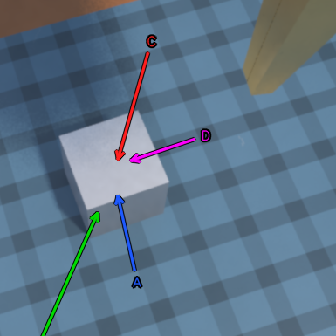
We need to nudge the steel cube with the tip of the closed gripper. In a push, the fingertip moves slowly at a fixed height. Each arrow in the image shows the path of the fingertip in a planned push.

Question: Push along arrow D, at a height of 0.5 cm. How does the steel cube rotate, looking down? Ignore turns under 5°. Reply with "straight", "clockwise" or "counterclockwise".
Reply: counterclockwise
